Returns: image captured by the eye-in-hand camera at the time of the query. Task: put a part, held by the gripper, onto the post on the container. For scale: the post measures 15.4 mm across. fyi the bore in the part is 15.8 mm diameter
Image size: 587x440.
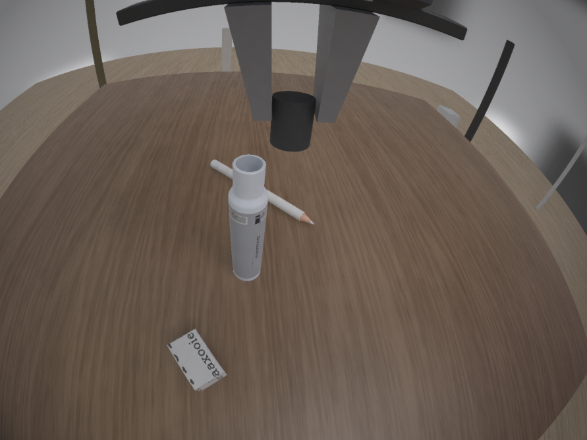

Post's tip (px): (249, 163)
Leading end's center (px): (289, 142)
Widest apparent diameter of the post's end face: 33 px
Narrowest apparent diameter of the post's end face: 20 px
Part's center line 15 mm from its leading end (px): (292, 112)
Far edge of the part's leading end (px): (289, 134)
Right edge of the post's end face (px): (266, 165)
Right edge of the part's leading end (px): (309, 144)
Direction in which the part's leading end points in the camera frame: [-0.05, 0.69, 0.72]
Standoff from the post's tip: 8.4 mm
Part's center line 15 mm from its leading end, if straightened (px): (294, 113)
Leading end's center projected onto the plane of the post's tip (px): (287, 157)

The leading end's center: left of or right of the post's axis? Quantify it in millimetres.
17.5 mm right

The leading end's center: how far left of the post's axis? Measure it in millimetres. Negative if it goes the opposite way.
-17.5

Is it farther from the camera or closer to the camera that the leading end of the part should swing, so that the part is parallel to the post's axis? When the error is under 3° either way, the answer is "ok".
Farther

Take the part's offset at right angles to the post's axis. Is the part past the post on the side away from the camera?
Yes
